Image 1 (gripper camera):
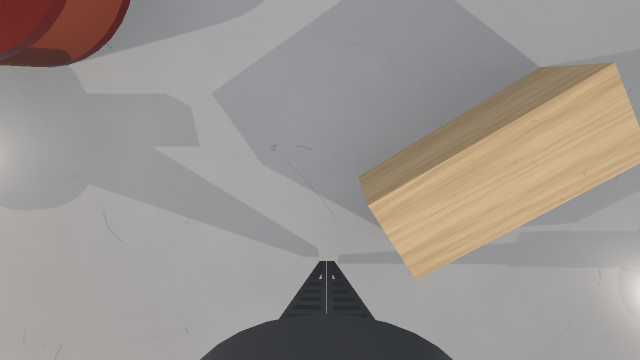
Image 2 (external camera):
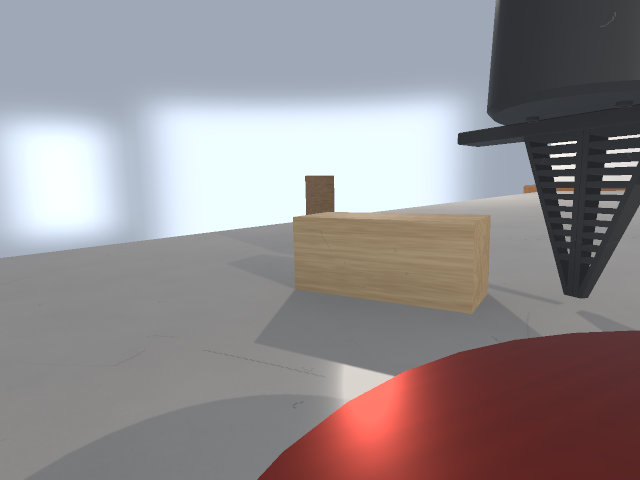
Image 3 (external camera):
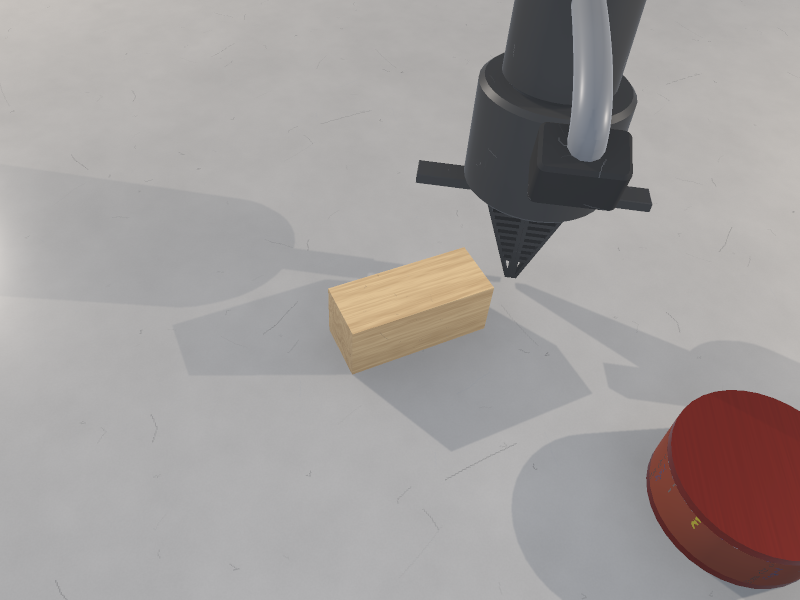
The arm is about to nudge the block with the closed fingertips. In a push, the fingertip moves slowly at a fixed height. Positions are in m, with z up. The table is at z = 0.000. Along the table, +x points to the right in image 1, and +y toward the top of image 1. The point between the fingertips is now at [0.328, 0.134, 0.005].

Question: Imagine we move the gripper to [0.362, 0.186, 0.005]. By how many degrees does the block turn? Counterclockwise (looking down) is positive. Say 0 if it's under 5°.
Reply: -14

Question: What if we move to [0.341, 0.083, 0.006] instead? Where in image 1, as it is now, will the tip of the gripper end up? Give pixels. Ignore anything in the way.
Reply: [351, 357]
